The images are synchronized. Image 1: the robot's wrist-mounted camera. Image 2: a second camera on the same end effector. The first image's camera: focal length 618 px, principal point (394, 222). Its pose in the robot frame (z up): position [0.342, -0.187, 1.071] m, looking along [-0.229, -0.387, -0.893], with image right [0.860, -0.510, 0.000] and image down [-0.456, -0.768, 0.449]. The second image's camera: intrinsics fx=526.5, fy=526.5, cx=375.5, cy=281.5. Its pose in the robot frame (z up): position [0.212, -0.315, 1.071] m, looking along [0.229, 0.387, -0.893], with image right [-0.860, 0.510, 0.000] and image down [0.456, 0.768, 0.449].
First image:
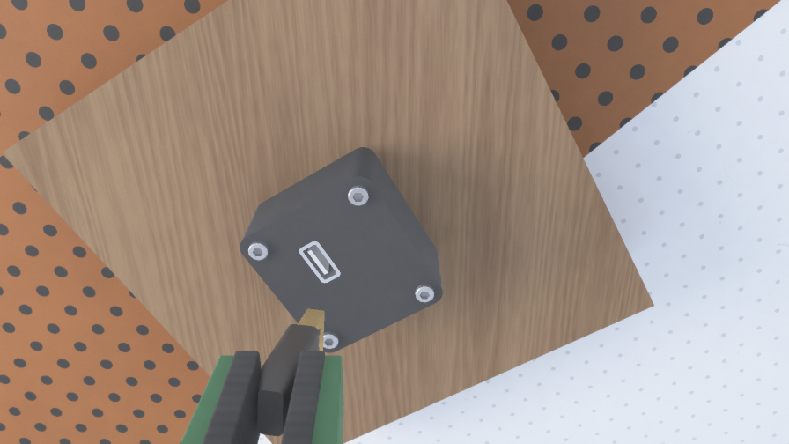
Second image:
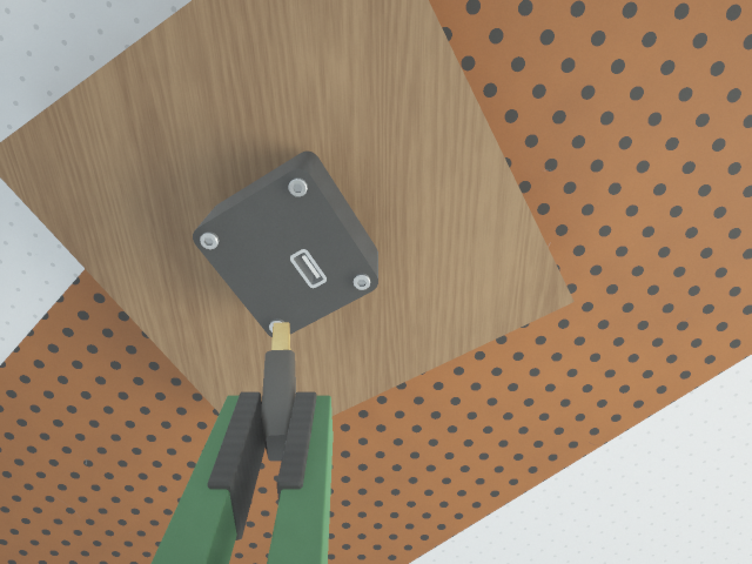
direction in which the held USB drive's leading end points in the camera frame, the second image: [-0.12, -0.61, 0.79]
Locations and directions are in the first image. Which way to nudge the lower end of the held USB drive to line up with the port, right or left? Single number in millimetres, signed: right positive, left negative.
-2
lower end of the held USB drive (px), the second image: (282, 337)
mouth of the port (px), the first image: (319, 262)
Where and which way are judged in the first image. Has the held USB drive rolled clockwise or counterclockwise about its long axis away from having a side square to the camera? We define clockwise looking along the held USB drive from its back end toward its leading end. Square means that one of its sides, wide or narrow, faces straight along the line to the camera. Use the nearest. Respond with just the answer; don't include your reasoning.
counterclockwise
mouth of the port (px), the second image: (308, 268)
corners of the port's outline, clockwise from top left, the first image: (302, 251), (315, 244), (337, 273), (324, 280)
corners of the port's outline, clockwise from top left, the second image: (292, 258), (304, 251), (324, 279), (312, 285)
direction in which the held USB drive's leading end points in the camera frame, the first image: [0.12, -0.27, 0.96]
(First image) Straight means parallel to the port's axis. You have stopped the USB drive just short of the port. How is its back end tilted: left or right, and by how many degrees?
Left, 9°
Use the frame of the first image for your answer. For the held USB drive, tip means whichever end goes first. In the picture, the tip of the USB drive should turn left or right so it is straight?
left
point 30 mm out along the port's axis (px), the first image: (307, 319)
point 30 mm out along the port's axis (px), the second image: (297, 311)
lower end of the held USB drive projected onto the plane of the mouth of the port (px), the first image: (329, 253)
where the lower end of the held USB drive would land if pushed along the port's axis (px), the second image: (299, 276)
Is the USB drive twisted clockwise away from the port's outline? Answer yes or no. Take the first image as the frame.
Yes
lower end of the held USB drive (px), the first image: (315, 331)
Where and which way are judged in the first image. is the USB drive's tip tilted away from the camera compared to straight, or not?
yes
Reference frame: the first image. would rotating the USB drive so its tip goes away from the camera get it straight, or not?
no
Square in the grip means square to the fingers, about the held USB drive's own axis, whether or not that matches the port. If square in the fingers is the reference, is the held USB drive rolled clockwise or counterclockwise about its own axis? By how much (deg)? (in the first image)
4° clockwise
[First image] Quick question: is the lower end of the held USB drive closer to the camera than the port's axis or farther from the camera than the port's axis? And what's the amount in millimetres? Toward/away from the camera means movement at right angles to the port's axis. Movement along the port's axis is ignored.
4 mm closer
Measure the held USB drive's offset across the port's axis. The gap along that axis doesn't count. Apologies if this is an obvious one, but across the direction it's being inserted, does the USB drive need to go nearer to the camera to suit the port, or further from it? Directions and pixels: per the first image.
further
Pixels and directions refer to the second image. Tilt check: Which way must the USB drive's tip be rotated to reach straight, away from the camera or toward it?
The tip must be rotated 9° away from the camera.
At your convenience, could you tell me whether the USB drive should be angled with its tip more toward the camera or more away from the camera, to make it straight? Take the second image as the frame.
Away
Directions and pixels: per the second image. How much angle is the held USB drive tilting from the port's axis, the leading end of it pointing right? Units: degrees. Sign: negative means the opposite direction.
-10
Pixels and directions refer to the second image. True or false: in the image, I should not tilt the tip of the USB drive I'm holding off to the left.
True
